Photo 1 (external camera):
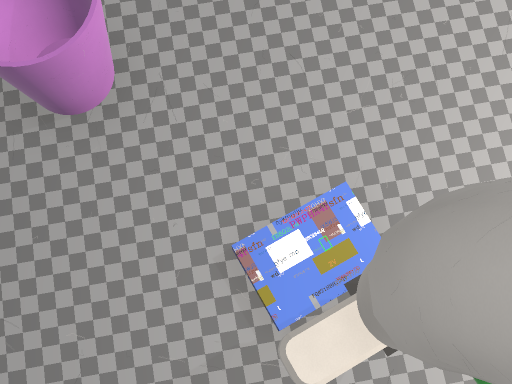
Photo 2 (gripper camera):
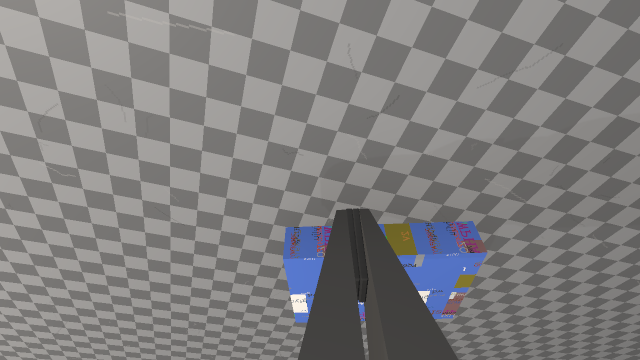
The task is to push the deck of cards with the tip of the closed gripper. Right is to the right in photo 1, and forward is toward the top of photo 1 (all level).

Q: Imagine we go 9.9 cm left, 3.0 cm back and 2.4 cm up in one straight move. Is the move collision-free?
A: Yes
